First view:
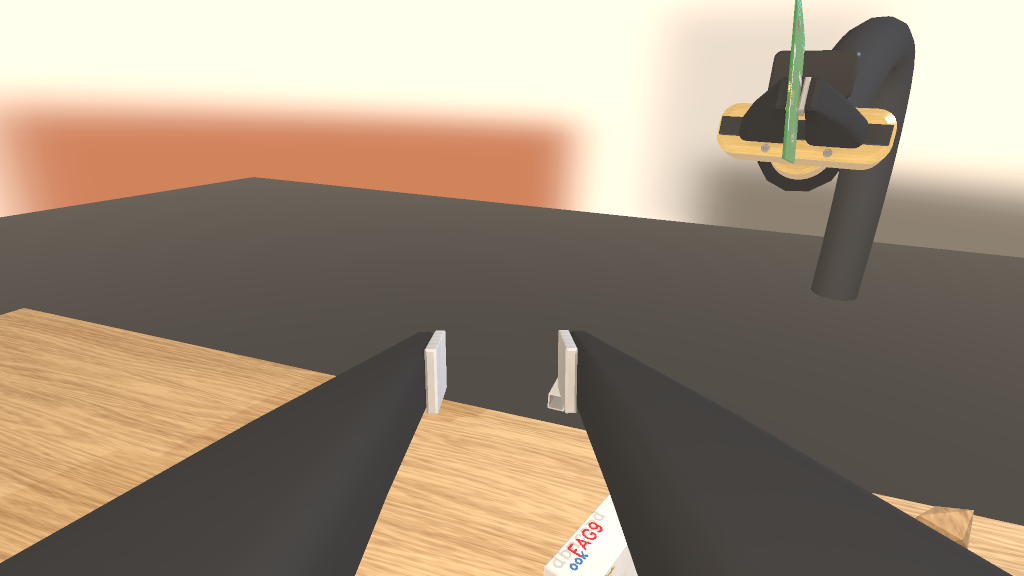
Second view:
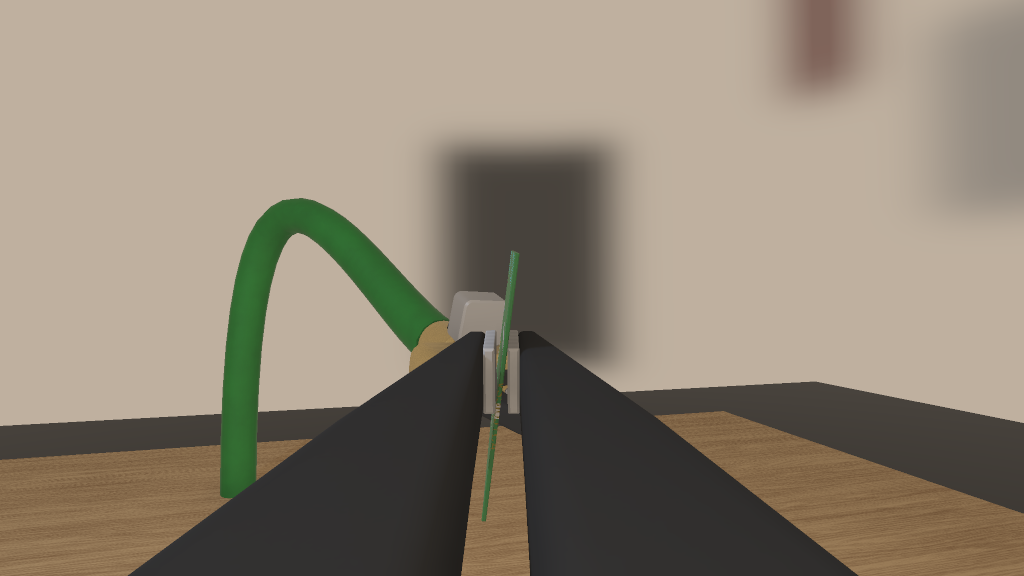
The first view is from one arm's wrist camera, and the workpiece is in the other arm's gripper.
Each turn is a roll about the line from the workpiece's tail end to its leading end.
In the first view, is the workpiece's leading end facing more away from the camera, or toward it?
Toward

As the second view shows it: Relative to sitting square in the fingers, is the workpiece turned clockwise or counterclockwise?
Clockwise

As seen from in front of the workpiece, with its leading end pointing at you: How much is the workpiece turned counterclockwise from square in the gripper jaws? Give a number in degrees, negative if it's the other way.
7

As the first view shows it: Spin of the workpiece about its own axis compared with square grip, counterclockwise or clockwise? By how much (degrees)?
Counterclockwise, 7 degrees
